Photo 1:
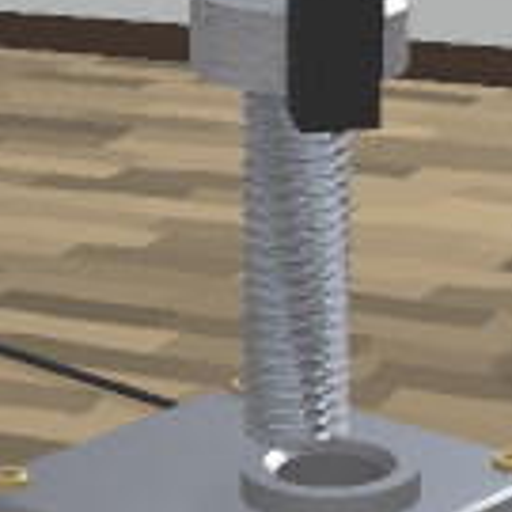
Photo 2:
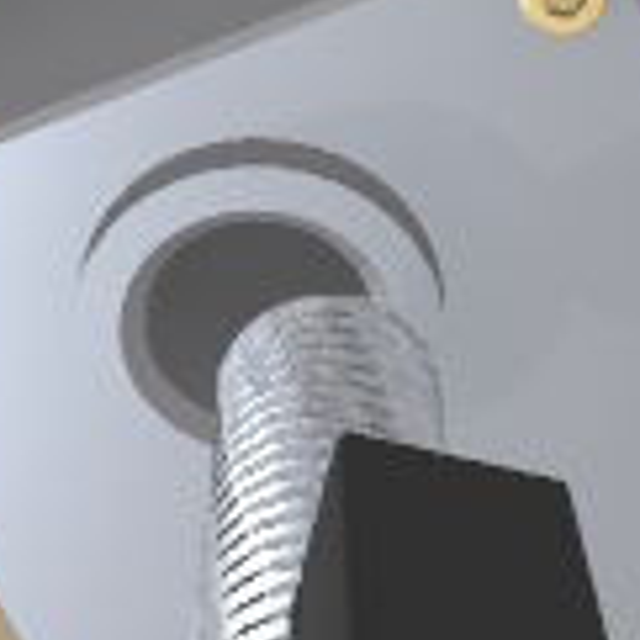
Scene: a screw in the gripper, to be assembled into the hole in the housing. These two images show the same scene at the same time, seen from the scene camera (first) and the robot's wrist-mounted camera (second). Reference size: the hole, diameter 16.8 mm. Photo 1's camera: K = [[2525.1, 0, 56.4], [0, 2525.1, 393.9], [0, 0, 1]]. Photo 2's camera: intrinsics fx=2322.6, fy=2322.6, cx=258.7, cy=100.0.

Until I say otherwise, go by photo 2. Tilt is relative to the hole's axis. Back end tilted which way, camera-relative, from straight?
Toward the camera.
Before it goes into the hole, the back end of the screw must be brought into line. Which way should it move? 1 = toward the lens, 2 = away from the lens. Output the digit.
2
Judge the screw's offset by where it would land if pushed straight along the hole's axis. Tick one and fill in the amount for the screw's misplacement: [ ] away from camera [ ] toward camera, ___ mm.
Away from camera, 0.7 mm
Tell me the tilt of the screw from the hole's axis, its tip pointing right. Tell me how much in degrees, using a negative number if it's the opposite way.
-1
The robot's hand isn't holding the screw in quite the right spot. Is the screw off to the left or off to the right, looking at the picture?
It's off to the right.
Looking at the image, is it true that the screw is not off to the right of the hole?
No
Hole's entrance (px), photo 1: (330, 463)
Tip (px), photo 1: (295, 429)
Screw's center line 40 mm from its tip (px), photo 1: (297, 173)
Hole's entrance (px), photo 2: (258, 335)
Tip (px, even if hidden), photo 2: (329, 389)
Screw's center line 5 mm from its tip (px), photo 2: (329, 423)
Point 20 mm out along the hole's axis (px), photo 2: (244, 488)
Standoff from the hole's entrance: 5.8 mm
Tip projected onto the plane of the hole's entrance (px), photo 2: (330, 348)
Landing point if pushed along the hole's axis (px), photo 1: (295, 466)
